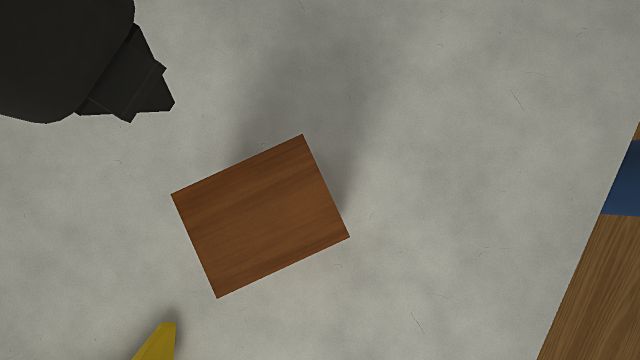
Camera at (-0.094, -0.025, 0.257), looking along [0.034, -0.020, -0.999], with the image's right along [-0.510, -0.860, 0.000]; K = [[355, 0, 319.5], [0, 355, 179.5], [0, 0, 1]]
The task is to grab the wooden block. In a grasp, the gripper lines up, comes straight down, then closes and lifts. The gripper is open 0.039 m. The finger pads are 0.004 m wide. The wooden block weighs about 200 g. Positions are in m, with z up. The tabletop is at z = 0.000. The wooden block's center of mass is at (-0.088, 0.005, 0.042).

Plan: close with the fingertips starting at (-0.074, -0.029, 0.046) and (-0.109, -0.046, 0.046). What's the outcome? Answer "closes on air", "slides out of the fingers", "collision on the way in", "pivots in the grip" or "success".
collision on the way in
